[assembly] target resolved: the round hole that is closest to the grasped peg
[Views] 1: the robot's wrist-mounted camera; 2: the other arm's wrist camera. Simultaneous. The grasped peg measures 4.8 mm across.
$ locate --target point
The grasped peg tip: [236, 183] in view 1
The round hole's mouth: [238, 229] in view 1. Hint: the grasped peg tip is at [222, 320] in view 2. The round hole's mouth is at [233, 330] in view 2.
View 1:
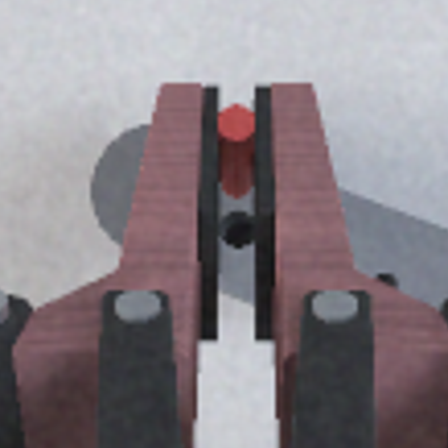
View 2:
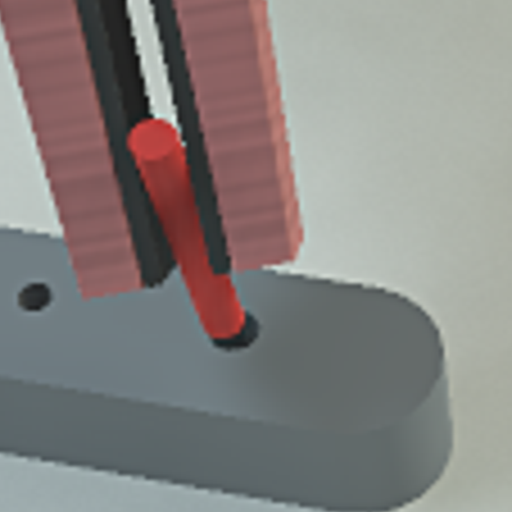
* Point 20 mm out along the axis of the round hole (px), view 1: [231, 211]
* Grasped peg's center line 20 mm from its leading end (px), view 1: [236, 144]
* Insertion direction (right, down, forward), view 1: [0.06, 0.26, 0.96]
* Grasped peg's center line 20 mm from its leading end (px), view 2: [179, 205]
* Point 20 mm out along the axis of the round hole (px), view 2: [201, 206]
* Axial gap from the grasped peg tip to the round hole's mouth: 8.7 mm
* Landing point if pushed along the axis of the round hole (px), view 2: [236, 370]
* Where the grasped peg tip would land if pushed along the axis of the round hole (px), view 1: [239, 191]
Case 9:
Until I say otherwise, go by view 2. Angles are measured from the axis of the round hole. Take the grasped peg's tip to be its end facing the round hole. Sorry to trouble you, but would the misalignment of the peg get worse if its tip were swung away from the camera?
Yes
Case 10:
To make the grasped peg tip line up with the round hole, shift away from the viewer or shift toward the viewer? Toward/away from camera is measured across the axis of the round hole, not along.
Away
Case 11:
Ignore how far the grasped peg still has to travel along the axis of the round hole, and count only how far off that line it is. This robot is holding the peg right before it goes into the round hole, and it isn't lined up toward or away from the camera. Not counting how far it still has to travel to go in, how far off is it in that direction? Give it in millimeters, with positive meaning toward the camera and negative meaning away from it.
+5.9 mm
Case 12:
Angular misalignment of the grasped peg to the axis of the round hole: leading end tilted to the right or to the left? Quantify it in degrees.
4° right
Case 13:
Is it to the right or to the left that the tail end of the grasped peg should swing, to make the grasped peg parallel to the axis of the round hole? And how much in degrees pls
4° right
